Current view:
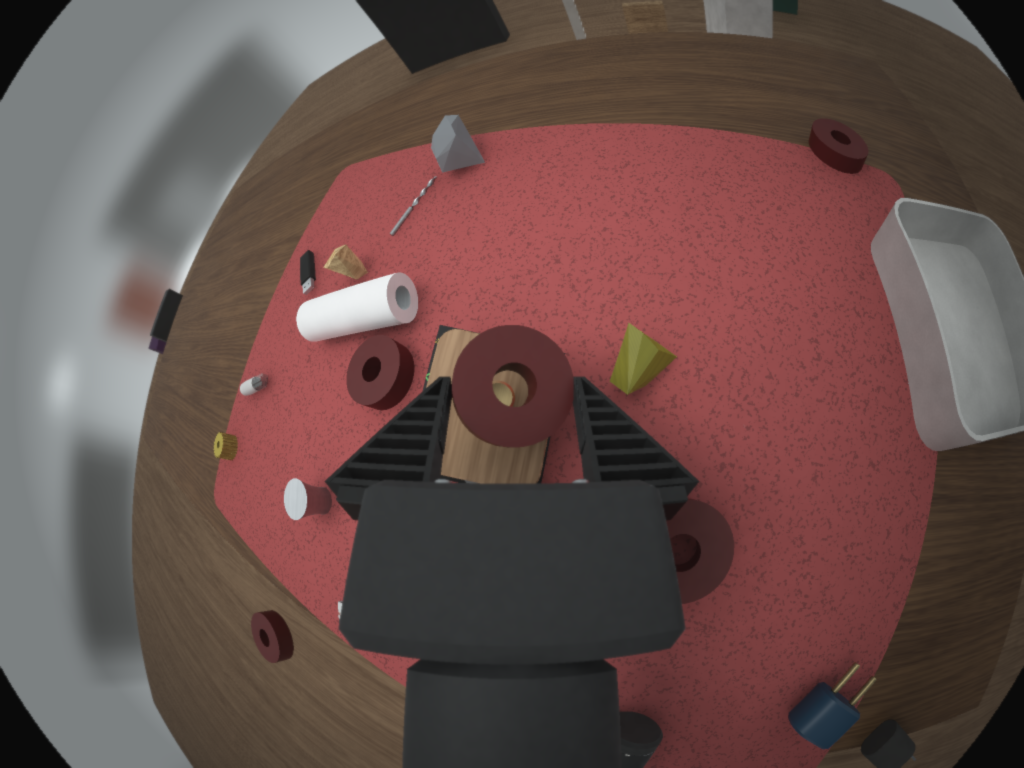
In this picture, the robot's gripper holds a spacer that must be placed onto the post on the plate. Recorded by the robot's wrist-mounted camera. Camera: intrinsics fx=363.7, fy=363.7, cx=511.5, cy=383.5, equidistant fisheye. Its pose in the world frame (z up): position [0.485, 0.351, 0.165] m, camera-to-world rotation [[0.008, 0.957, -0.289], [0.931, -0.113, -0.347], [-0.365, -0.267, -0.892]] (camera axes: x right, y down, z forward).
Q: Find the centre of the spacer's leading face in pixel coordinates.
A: [508, 390]
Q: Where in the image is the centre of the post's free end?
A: [498, 397]
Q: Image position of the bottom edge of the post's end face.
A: [497, 411]
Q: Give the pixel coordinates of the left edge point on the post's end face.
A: [483, 396]
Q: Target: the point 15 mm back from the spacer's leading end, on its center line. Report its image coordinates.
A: [514, 384]
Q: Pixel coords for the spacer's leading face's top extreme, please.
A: [508, 336]
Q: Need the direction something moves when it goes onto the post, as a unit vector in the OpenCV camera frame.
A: [-0.11, 0.19, 0.98]
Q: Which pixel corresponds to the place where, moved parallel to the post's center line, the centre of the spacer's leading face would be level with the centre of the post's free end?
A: [507, 391]
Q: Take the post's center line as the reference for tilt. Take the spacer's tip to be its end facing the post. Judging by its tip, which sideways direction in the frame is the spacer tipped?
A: Left
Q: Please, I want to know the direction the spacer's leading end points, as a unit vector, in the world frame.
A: [-0.13, -0.51, -0.85]
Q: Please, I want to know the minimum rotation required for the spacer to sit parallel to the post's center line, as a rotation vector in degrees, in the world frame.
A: [3, -1, 0]
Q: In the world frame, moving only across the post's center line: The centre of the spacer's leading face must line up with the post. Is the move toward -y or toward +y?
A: -y
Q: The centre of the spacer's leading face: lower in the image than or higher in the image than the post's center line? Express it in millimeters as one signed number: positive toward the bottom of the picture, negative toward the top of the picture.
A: -2
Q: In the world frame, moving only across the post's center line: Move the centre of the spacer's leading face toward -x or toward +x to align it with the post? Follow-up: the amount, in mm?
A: +x, 2 mm
